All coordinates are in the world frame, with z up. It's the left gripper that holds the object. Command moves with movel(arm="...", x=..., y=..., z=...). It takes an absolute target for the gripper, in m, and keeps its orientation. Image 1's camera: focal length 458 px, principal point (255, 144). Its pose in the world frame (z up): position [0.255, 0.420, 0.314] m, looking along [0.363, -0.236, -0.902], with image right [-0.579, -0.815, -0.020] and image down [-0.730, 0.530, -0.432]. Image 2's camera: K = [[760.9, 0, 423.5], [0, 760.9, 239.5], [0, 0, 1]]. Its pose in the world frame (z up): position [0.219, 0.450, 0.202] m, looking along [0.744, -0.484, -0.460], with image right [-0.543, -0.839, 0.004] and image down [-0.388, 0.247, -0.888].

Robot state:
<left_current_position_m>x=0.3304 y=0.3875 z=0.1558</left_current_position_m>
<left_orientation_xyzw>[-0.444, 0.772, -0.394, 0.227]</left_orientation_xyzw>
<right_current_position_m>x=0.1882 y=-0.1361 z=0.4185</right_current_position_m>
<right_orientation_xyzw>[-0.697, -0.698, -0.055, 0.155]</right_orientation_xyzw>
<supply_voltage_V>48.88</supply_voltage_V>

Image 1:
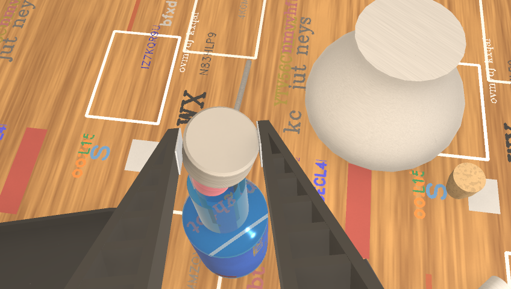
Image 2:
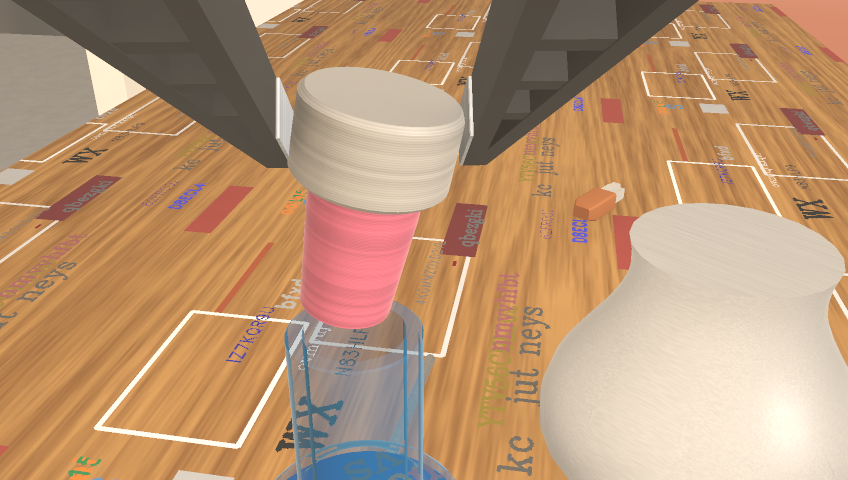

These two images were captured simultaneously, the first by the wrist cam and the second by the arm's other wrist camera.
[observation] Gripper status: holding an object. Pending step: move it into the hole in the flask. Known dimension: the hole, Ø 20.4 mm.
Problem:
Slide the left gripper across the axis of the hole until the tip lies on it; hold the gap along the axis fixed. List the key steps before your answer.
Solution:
Now at x=0.3304 y=0.3875 z=0.1558
Move by x=0.0003 y=-0.0017 z=0.0000
x: 0.3304 + 0.0003 = 0.3307
y: 0.3875 - 0.0017 = 0.3858
z: 0.1558 + 0.0000 = 0.1558
Answer: movel(arm="left", x=0.3307, y=0.3858, z=0.1558)
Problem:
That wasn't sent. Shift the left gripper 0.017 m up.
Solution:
movel(arm="left", x=0.3304, y=0.3875, z=0.1728)
